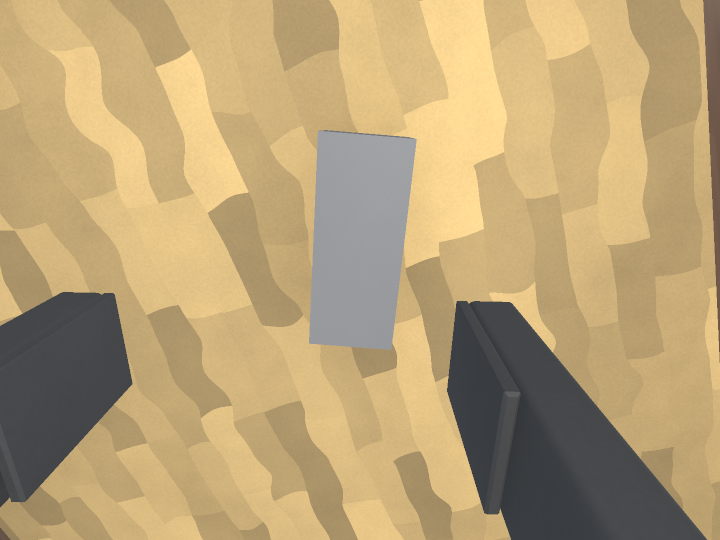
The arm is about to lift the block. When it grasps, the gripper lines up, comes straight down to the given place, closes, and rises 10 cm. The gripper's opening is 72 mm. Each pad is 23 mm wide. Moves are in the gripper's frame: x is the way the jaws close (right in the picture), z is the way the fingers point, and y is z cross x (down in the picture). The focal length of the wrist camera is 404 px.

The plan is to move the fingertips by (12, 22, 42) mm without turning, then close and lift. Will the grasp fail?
No.

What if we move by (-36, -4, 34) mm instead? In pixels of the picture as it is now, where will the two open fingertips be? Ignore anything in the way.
(67, 268) and (308, 273)

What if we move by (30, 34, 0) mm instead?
(269, 462) and (559, 469)

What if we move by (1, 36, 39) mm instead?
(211, 375) and (422, 380)

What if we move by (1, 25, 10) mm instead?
(166, 404) and (438, 410)

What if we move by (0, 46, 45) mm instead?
(217, 388) and (414, 393)
